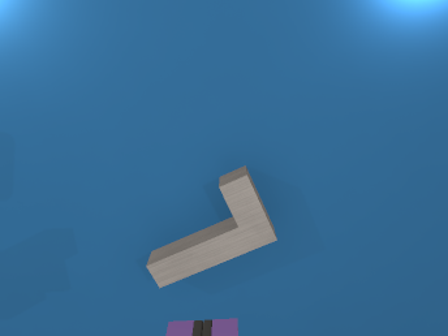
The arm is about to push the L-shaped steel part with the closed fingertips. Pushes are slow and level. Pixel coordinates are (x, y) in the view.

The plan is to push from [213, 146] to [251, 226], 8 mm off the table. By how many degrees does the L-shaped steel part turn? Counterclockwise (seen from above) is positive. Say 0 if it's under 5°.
-37
